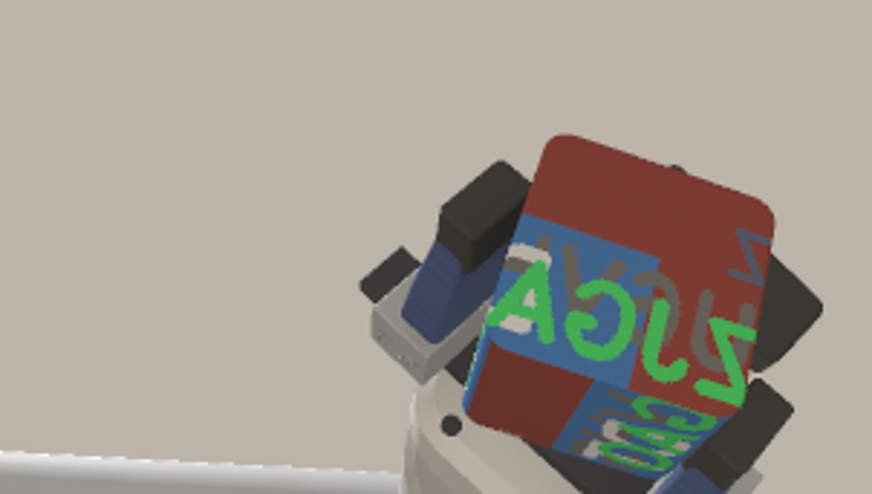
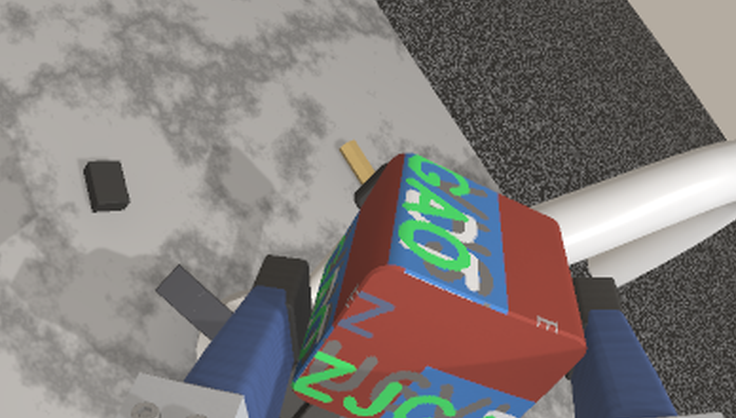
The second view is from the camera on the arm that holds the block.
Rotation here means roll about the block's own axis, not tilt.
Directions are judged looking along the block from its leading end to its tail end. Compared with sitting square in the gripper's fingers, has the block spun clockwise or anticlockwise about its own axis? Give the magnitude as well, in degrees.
26.0 degrees anticlockwise
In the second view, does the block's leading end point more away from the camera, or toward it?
away
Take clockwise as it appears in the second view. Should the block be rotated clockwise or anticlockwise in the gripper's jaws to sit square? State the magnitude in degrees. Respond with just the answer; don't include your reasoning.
26.0 degrees anticlockwise
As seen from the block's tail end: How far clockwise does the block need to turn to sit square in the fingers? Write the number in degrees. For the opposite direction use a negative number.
-26.0
